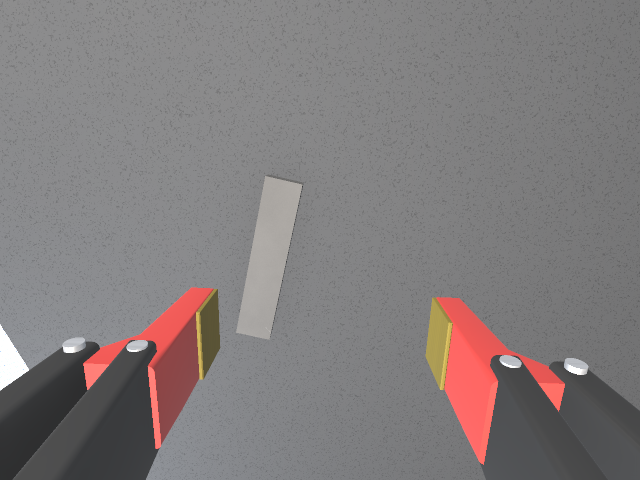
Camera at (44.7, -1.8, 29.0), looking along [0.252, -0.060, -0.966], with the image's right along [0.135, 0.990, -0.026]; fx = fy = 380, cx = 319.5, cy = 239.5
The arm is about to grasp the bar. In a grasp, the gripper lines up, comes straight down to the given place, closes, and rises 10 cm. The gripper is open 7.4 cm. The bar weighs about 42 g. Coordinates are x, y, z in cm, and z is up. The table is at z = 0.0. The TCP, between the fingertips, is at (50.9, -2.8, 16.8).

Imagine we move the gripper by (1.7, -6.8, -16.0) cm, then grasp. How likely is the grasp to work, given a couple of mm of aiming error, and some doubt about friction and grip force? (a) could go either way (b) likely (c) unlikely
a

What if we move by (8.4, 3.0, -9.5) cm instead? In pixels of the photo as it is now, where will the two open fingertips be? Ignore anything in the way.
(332, 363) and (447, 368)

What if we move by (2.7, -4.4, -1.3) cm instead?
(137, 375) and (316, 383)

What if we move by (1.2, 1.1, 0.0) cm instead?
(255, 346) and (461, 355)

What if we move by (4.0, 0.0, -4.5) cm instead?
(261, 350) and (410, 356)

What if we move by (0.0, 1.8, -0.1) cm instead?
(269, 312) and (480, 320)

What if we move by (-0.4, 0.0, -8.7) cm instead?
(260, 242) and (389, 246)

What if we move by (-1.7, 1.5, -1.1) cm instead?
(258, 259) and (460, 267)

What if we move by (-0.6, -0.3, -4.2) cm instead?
(236, 266) and (398, 272)
